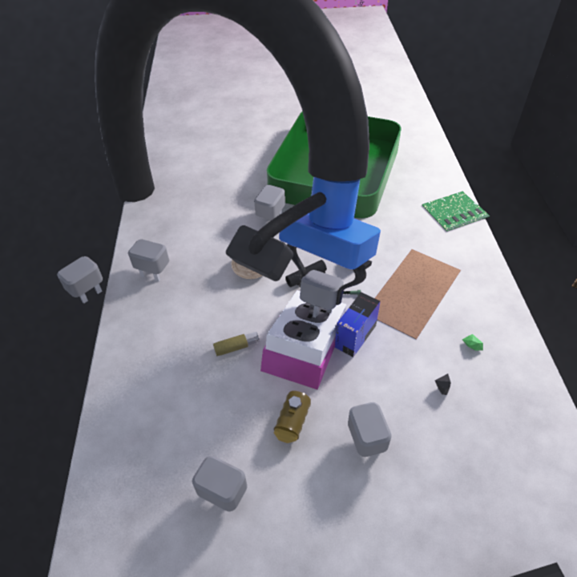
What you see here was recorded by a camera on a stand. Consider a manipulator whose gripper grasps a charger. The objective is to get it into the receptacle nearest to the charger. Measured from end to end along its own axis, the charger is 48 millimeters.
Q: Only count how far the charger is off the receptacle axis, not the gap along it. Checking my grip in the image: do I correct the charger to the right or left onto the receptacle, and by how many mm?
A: Left, 6.9 mm

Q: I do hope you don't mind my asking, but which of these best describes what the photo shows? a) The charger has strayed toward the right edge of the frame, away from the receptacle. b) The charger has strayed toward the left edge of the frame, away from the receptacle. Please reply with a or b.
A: a
